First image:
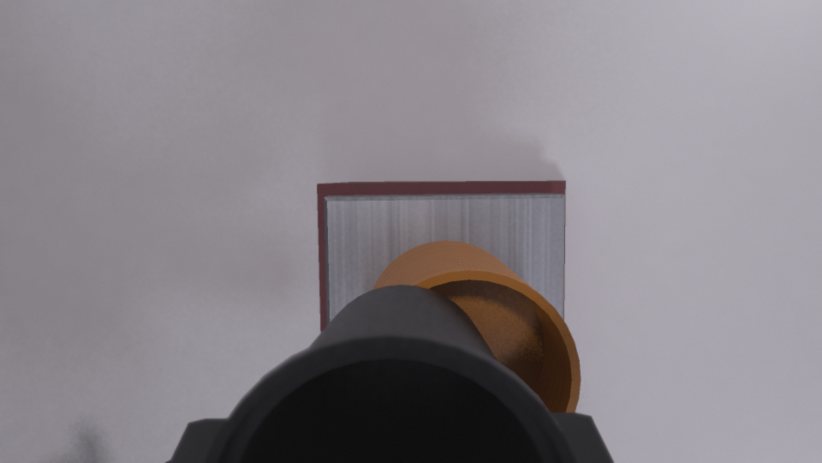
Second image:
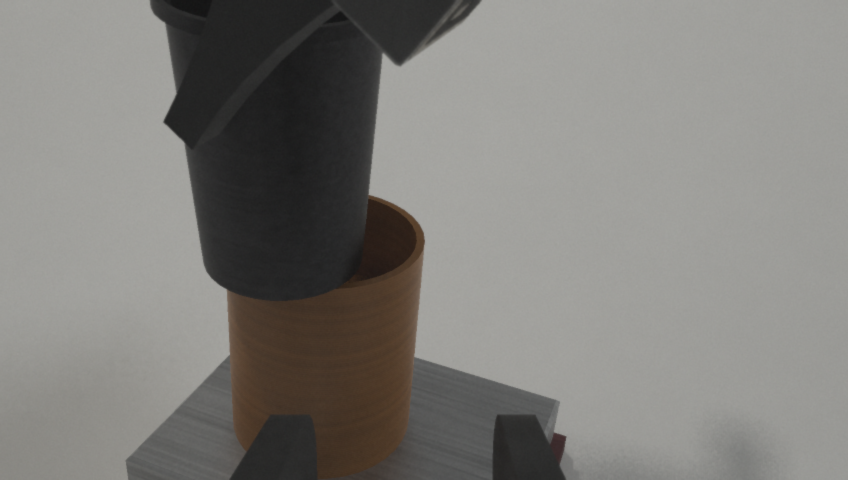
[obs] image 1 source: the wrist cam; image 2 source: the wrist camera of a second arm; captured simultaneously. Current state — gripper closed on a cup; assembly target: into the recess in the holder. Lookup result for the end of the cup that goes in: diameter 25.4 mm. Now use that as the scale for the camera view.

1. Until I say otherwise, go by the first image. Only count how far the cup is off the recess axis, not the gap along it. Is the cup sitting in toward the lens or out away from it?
in
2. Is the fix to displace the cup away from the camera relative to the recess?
Yes
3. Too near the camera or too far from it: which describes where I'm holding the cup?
Too near the camera.
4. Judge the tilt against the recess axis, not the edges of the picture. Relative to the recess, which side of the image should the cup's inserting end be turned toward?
Left
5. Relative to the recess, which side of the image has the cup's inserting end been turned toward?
Right
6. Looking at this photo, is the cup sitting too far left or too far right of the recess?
It's sitting too far left.
